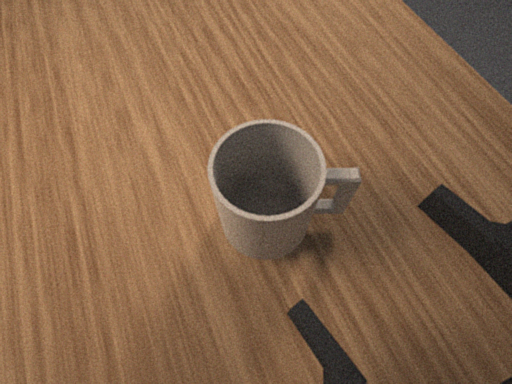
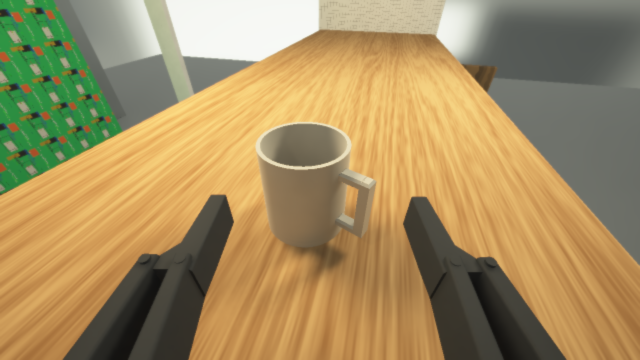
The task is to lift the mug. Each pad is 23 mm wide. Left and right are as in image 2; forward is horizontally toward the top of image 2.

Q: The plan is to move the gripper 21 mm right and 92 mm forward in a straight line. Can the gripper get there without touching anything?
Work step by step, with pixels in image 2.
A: Path of the gripper's tip: (318, 210) to (342, 137)
Height above the table: 91 mm to 91 mm
After 55 mm, a finger hits the mug at (265, 160).
Answer: No.
